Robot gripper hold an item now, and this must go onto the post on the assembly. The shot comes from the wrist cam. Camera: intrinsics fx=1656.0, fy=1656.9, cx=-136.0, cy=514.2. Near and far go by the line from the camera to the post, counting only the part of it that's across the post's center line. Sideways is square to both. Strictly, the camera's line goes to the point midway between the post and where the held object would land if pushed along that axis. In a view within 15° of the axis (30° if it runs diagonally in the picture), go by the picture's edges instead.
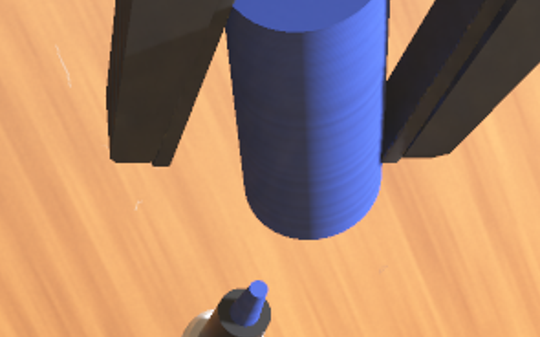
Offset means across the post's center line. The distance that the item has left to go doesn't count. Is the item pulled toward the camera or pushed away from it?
pulled

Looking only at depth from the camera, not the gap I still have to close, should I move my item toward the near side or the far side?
Toward the far side.

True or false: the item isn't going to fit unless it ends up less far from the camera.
False

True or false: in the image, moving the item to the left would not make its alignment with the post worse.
False

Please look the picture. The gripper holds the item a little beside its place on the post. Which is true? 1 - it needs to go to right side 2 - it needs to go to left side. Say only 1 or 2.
1

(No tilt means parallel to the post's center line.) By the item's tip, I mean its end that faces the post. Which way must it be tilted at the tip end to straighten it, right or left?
left

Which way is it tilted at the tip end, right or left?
right
